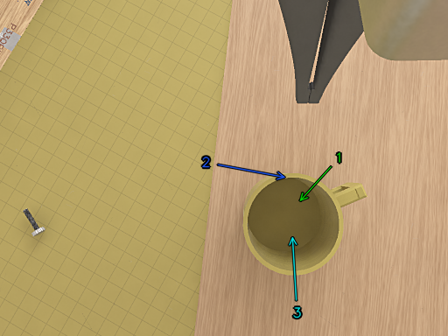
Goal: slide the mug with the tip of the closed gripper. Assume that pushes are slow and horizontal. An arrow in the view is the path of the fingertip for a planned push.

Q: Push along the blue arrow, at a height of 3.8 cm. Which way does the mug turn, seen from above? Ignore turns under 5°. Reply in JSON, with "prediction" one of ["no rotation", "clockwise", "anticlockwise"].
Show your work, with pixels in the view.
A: The push goes from (218, 164) to (284, 177).
In the view, it goes mostly right.
The center of mass is at (292, 214).
The push's line passes above the center of mass.
Pushing right, above the center of mass, turns it clockwise.
Answer: {"prediction": "clockwise"}
